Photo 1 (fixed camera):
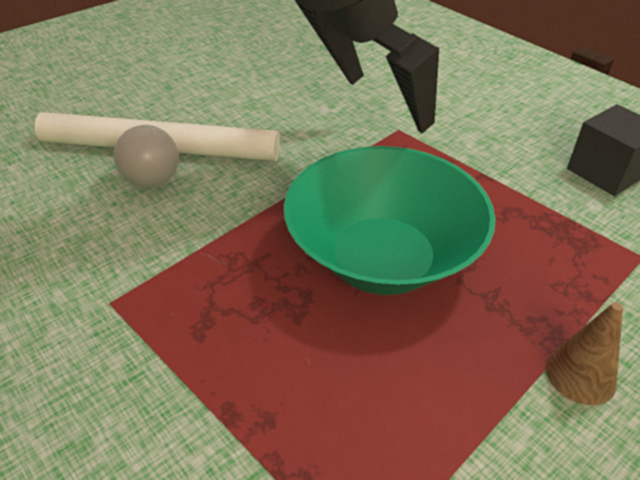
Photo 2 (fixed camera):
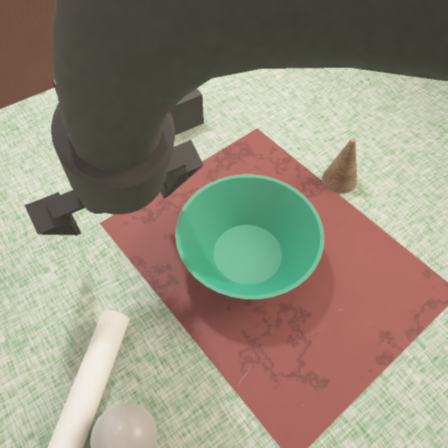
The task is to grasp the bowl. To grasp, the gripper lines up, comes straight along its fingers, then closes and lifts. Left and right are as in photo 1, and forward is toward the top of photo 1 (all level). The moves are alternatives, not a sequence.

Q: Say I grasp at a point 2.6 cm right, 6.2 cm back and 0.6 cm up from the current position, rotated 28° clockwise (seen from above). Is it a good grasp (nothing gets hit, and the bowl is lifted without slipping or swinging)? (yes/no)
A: no

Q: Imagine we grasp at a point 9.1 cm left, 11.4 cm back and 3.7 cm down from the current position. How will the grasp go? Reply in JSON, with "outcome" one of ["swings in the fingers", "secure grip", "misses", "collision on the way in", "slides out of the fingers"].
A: {"outcome": "collision on the way in"}

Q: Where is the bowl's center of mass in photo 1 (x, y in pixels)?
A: (385, 234)

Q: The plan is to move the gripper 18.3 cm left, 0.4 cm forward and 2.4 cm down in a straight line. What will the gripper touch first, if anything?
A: Nothing
